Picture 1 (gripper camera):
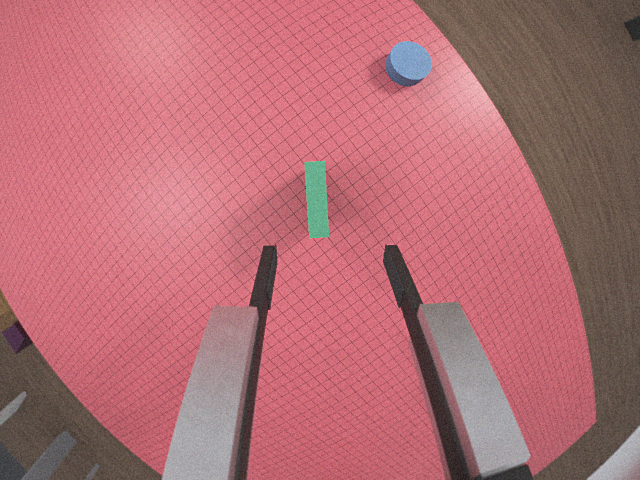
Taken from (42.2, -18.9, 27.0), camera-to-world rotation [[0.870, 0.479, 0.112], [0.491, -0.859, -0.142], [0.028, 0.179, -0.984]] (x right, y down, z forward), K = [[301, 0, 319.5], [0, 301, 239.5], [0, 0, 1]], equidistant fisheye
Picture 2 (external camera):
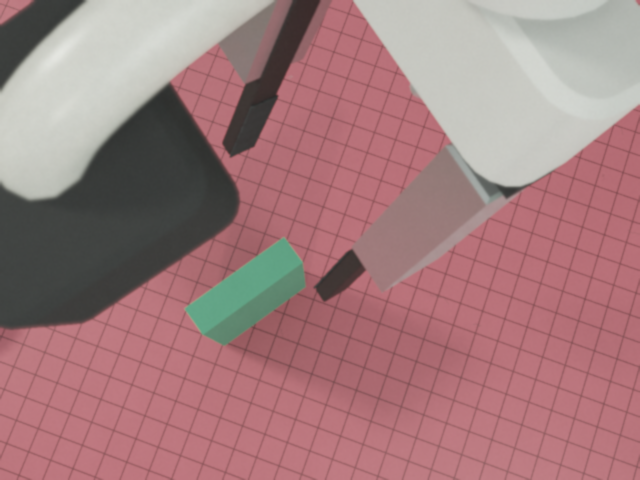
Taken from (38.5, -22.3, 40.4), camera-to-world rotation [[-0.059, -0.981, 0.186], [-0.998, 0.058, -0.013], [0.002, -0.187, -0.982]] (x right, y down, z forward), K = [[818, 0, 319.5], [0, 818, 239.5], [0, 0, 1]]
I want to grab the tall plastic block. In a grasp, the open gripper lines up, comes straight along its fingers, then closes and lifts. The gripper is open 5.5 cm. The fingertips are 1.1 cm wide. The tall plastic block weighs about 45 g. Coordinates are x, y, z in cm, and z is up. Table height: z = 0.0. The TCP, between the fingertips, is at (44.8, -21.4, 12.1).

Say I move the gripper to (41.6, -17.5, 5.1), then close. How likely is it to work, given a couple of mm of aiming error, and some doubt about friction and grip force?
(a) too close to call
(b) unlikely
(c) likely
c
